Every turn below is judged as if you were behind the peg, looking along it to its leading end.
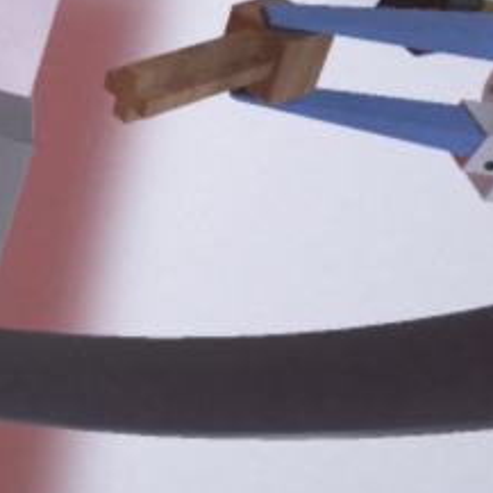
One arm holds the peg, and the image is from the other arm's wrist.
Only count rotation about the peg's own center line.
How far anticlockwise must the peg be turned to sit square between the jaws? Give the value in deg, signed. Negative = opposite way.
9

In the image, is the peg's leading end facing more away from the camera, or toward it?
toward
